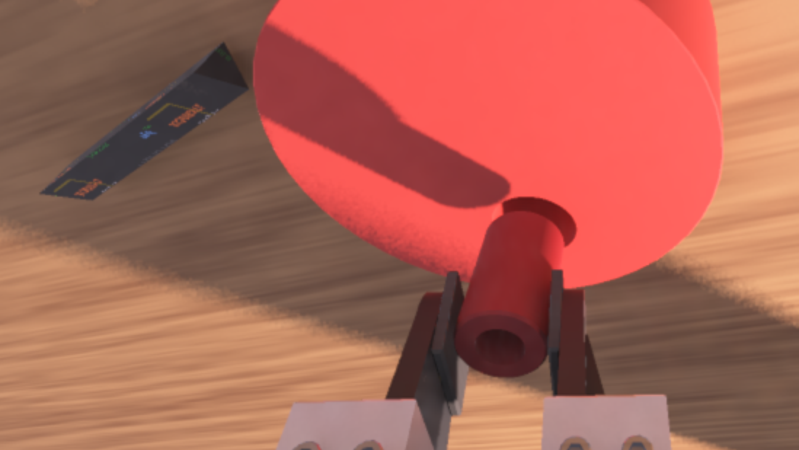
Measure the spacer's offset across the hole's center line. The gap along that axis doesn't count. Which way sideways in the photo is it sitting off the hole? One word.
left
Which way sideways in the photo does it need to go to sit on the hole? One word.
right
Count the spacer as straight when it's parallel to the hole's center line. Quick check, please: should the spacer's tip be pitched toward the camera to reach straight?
Yes
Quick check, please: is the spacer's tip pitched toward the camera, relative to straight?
No
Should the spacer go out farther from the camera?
Yes
